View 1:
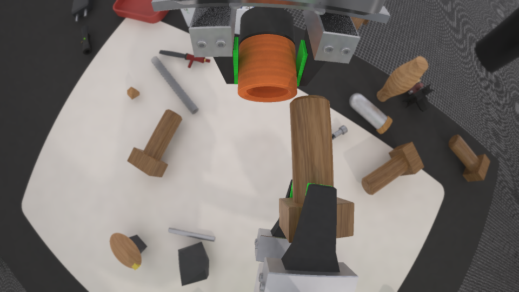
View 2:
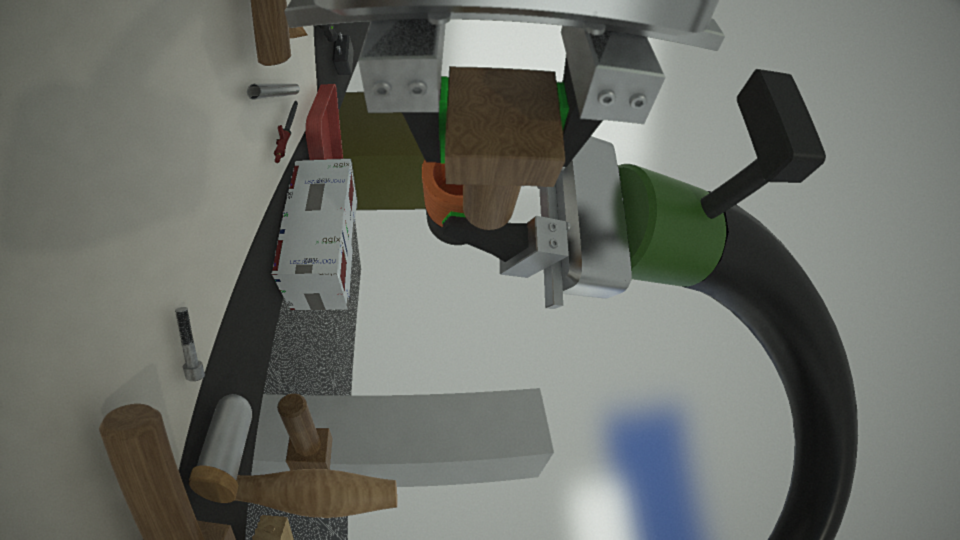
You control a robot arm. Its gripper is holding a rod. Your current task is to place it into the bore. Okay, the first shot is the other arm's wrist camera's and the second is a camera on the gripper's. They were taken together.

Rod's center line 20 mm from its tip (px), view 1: (311,137)
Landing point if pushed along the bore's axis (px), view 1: (308,89)
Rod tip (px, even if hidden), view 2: (488,207)
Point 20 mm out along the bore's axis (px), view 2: (461,145)
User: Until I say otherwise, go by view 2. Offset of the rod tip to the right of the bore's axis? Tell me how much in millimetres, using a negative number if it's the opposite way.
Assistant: 13.9
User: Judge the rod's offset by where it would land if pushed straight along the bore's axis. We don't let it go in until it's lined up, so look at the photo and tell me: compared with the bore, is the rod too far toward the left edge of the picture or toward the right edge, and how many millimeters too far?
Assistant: Toward the right edge, 13.9 mm
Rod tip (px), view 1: (309,99)
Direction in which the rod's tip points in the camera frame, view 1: [-0.03, -1.00, 0.08]
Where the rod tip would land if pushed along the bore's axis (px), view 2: (487,213)
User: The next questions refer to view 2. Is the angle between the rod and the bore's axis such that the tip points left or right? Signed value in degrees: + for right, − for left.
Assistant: 1
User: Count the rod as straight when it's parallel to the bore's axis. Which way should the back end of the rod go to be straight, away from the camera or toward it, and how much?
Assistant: Away from the camera, 2 degrees.
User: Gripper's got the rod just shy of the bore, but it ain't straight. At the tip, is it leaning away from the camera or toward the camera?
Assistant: Away
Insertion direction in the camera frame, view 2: [-0.06, 0.30, 0.95]
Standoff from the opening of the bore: 6.0 mm
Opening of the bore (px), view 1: (267,94)
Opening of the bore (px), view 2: (459,170)
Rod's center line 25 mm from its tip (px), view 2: (492,180)
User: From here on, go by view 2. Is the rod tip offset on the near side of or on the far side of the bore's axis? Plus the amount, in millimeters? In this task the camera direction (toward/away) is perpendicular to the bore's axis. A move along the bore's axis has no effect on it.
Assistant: Near side, 19.9 mm
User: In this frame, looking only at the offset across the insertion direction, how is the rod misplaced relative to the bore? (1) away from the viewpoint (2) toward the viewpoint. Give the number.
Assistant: 2
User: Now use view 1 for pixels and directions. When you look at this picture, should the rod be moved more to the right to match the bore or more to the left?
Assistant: left
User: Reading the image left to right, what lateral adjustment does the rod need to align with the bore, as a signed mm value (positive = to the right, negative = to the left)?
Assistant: -22.9 mm
